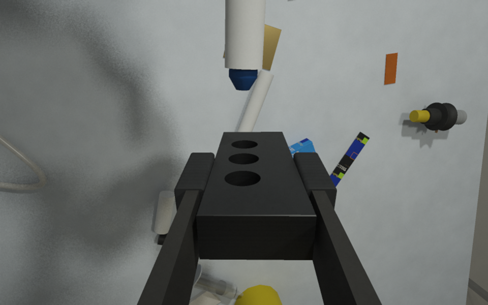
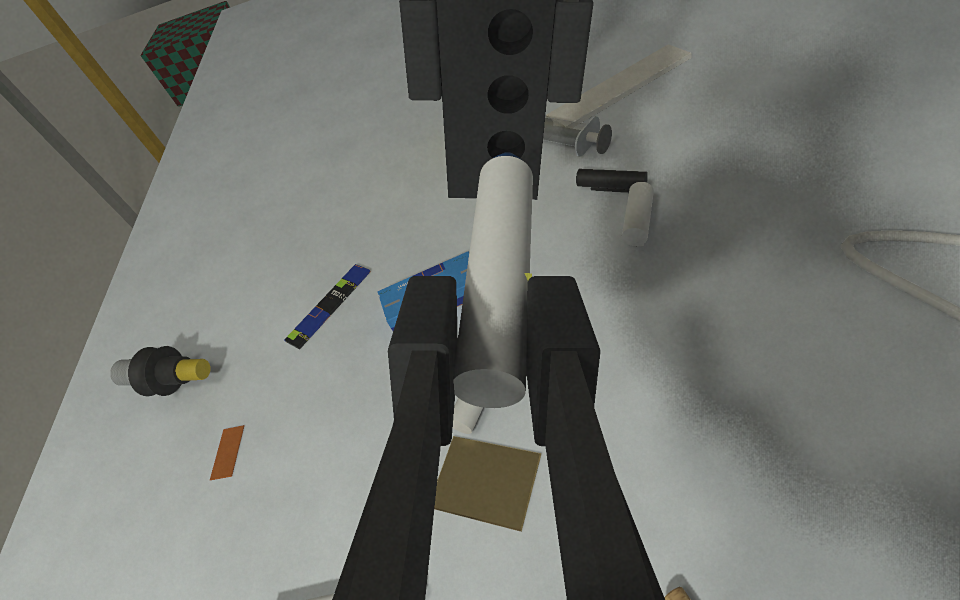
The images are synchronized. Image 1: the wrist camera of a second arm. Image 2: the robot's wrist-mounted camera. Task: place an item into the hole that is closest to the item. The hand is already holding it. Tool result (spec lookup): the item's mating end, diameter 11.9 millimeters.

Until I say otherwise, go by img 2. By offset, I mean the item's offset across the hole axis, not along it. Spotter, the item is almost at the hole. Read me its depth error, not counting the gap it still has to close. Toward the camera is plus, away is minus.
-5 mm
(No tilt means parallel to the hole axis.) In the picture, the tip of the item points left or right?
right
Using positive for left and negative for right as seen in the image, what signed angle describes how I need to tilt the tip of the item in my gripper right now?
2°
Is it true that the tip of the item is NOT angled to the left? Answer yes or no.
yes
